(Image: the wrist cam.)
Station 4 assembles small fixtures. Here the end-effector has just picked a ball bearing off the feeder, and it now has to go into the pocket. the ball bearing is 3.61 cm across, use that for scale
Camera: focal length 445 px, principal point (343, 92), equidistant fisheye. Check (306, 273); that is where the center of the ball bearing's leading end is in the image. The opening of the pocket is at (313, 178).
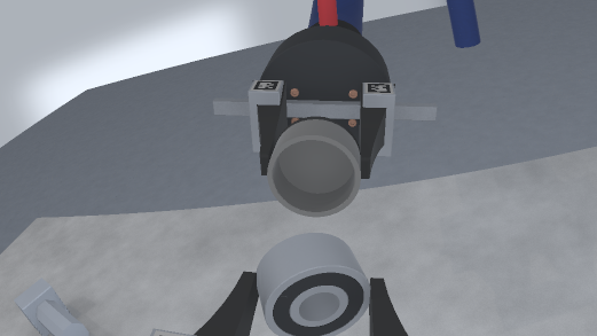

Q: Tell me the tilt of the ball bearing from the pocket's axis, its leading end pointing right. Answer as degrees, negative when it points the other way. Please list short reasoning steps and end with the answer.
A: Leading end at (306, 273)
10 mm back along its center line: (313, 291)
If it were straight, that would be at (303, 292)
The difference has a component of 10.0 px right
At about 3.0 px/mm, that's 10.0 / 3.0 = 3.3 mm
Its tail end leans asin(3.3 / 10) = 19° that way, so its leading end points left
=> -19
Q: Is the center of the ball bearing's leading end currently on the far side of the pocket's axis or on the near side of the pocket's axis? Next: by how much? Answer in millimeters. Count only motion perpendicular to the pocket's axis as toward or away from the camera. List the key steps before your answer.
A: Leading end at (306, 273), pocket at (313, 178)
Gap along the axis ≈ 54.2 mm
Pushed straight in, it lands at (317, 195)
Its miss has a component of 15.9 px to the far side
Scale that way ≈ 1.9 px/mm
Offset = 15.9 / 1.9 = 8.4 mm
=> Far side, 8.4 mm
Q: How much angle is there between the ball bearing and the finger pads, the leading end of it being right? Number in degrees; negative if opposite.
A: -19
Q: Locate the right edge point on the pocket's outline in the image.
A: (354, 184)
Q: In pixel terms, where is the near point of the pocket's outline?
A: (319, 141)
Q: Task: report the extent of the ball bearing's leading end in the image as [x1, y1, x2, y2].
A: [255, 232, 354, 307]
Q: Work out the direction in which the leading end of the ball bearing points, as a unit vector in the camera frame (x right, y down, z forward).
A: [-0.31, -0.32, 0.89]
